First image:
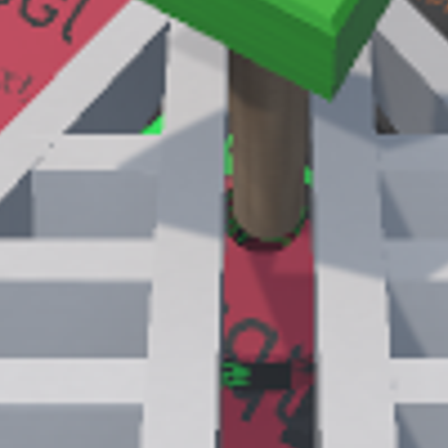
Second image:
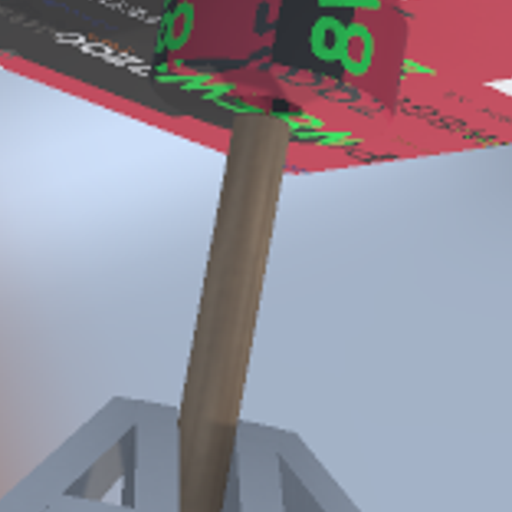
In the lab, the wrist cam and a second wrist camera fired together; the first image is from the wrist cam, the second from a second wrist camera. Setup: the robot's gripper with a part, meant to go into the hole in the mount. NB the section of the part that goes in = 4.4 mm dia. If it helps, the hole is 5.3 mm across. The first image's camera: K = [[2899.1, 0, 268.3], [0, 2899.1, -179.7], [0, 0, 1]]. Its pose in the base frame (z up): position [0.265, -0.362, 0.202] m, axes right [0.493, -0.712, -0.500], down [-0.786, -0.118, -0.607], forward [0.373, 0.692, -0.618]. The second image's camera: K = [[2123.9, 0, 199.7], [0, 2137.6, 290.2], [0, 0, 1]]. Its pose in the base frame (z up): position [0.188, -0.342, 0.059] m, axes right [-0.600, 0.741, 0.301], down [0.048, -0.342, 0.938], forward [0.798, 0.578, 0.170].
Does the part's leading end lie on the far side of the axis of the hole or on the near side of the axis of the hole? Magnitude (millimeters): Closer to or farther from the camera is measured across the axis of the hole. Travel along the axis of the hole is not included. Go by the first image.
0 mm
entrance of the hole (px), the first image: (263, 212)
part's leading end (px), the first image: (268, 206)
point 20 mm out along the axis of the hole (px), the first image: (263, 102)
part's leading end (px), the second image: (263, 120)
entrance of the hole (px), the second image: (269, 106)
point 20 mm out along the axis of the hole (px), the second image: (222, 363)
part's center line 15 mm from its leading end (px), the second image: (227, 312)
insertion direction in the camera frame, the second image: [0.18, -0.96, 0.19]
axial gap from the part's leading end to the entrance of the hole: 1 mm
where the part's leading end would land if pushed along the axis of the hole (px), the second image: (266, 105)
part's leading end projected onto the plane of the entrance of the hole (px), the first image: (268, 212)
